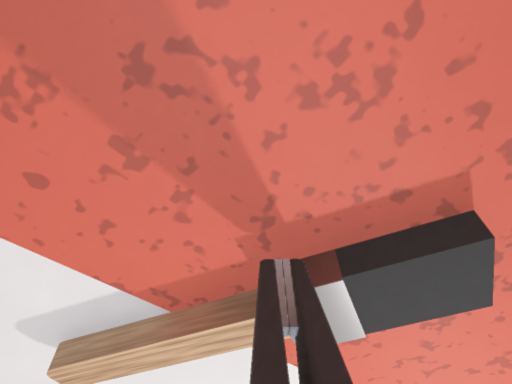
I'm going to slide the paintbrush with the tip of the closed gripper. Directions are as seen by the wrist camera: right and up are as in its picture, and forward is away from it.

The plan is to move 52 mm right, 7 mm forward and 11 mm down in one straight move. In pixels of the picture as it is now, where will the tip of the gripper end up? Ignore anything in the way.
[432, 290]

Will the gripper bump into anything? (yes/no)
yes

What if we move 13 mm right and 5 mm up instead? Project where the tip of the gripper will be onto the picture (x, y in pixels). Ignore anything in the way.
[322, 246]

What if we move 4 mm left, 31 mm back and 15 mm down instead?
[274, 351]
